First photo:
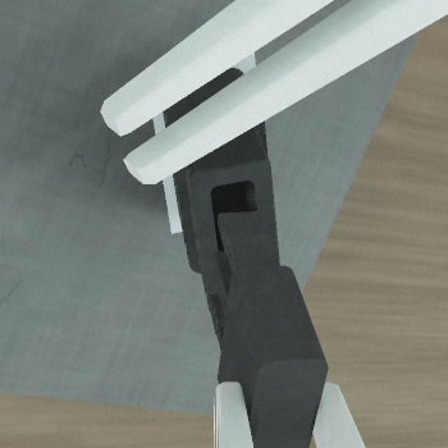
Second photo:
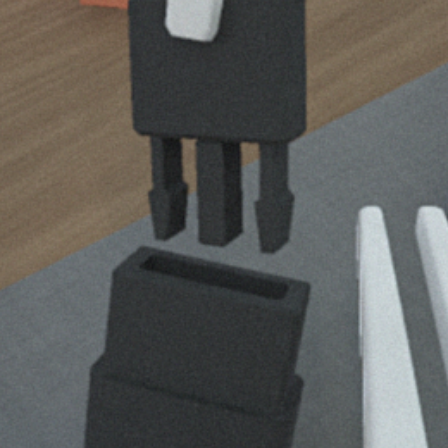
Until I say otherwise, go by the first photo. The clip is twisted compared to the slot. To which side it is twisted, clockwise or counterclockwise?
Clockwise
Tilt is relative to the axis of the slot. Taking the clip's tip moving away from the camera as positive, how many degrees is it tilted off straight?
-10°
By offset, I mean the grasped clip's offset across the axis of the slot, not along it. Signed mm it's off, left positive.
1.9 mm
